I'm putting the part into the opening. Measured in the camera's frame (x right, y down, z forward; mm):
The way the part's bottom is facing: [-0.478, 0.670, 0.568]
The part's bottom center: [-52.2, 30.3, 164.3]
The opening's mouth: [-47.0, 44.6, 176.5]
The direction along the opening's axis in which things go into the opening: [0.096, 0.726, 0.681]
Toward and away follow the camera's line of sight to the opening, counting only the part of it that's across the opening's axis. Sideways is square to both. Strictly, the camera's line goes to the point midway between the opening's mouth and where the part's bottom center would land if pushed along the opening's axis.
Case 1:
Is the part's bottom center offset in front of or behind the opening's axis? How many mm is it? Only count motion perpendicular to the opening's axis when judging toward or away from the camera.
behind, 2.6 mm
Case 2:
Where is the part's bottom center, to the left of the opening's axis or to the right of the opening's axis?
left
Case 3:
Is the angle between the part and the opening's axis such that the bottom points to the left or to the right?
left
